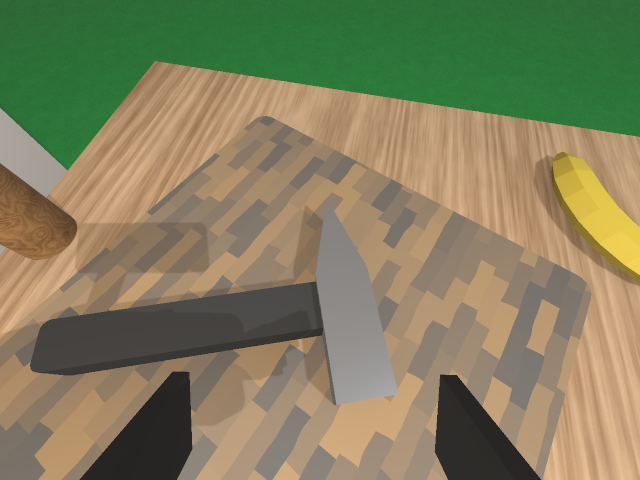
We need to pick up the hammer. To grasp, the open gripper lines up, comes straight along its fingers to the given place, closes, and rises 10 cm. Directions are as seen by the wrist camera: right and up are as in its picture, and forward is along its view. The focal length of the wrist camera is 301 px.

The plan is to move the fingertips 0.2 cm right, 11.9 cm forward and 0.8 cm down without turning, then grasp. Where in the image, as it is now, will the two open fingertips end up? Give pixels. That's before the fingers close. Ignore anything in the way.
(270, 321) and (371, 322)

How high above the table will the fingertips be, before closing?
-0.7 cm

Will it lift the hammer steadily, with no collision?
No
